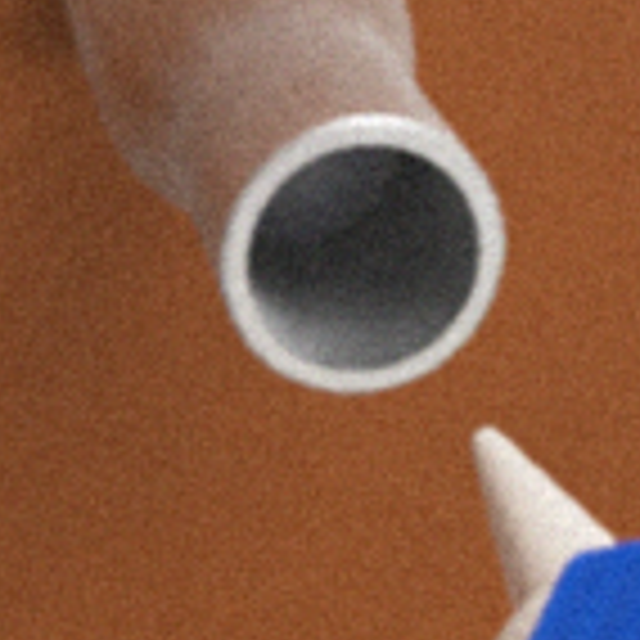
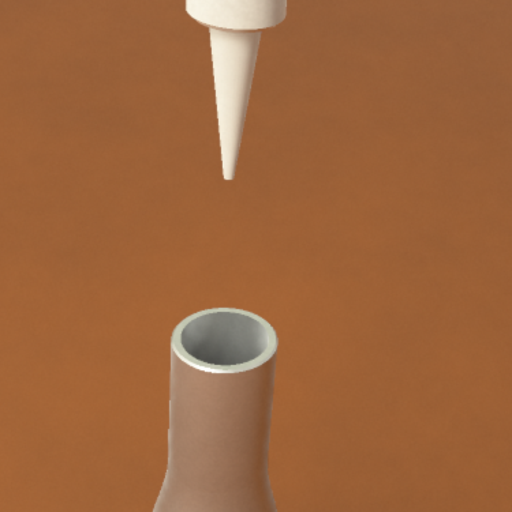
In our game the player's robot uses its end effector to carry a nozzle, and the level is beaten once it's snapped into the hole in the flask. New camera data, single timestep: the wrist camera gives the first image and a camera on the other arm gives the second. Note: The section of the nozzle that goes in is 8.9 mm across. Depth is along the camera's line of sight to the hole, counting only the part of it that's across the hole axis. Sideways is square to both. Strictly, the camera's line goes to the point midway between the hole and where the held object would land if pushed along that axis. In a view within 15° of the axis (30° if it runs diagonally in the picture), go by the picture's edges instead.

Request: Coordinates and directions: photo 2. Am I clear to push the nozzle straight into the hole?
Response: Yes. It's lined up and straight, so push it straight in.
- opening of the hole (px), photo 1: [363, 260]
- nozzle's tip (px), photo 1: [486, 443]
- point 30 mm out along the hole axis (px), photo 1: [454, 423]
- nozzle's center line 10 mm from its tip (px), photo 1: [529, 515]
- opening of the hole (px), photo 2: [225, 337]
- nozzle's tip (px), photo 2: [228, 177]
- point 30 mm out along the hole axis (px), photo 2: [232, 204]
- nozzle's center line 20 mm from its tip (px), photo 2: [233, 73]
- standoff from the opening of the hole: 36.2 mm
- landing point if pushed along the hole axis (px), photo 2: [220, 340]
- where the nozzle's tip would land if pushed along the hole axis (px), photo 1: [370, 243]

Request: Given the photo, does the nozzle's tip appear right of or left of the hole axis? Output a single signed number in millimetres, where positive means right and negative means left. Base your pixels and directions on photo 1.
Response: 1.0

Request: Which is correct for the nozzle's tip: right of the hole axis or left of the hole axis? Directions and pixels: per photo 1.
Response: right
